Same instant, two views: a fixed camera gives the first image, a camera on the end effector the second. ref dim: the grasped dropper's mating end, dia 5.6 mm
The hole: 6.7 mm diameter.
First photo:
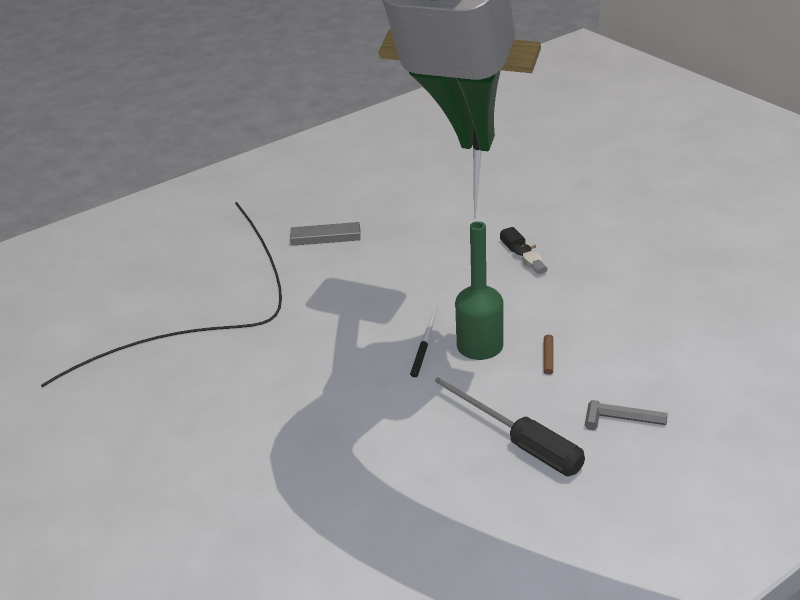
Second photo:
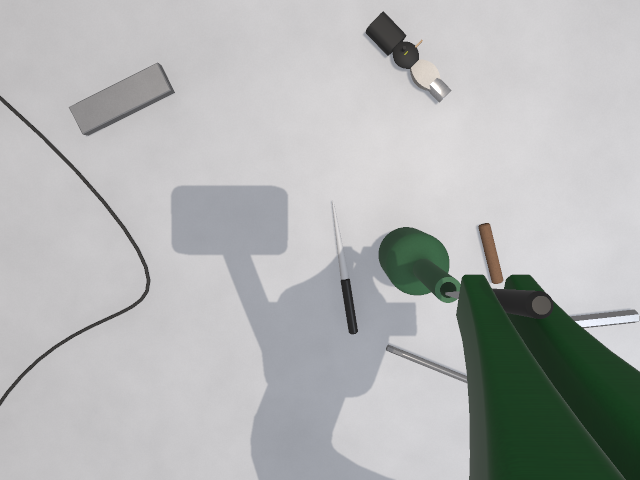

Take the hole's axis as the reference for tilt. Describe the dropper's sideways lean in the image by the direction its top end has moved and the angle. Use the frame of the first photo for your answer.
Right, 3.0°
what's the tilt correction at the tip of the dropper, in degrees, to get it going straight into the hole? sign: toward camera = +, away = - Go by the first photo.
-10.6°
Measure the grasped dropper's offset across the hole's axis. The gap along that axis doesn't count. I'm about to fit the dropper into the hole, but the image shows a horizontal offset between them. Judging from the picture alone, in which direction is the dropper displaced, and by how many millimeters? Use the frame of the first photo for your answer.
Left, 2 mm.
